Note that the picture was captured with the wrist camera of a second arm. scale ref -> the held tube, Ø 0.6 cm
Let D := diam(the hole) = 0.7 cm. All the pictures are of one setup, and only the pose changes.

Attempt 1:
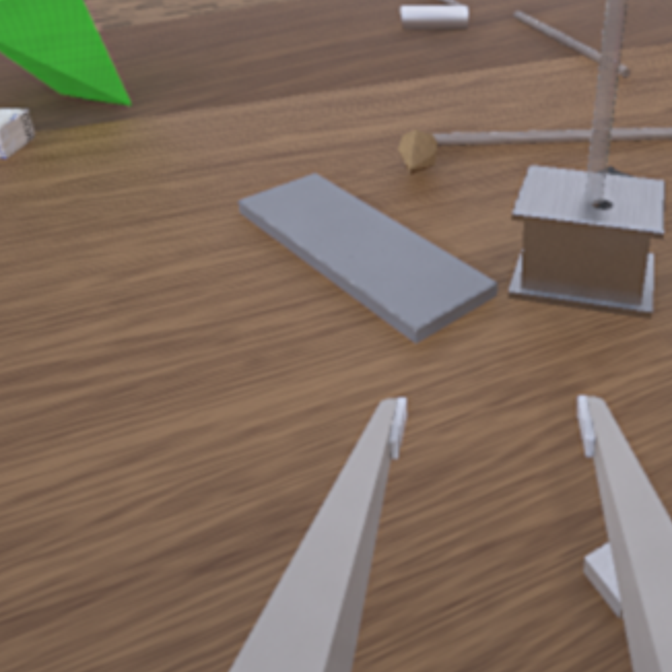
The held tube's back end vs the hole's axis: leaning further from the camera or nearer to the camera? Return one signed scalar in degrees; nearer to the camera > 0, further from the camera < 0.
-3
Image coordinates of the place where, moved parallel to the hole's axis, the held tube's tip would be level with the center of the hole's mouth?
(593, 201)
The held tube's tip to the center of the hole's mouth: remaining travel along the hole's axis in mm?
0.7 mm

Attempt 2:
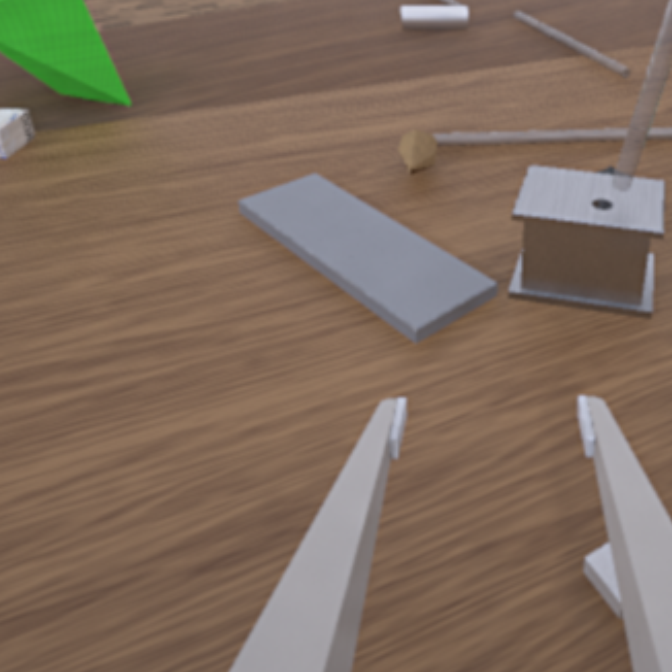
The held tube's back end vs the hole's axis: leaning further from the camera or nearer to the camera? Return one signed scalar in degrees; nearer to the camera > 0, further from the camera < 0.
1
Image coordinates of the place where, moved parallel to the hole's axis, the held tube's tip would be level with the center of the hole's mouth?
(618, 207)
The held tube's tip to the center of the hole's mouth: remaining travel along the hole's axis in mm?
7.5 mm

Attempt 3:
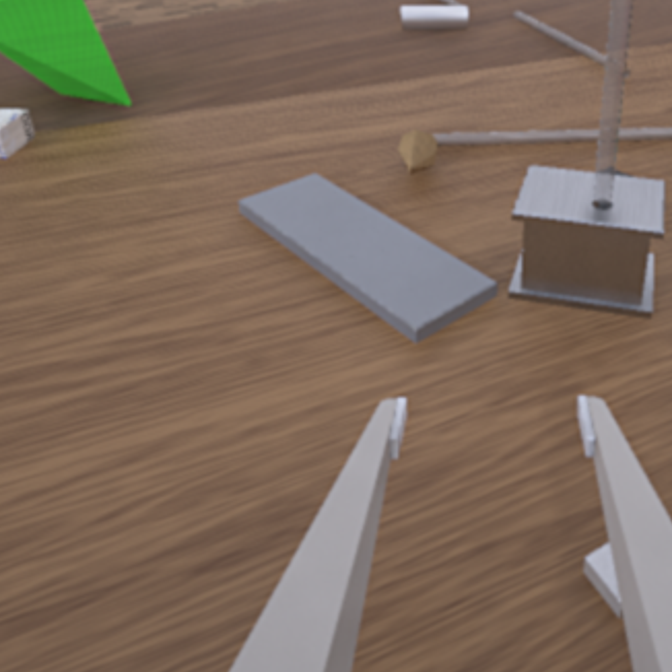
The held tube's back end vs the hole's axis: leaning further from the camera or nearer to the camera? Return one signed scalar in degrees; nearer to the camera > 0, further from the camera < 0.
0
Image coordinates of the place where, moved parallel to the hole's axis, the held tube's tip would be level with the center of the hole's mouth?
(601, 204)
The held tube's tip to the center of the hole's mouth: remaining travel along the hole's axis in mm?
2.1 mm
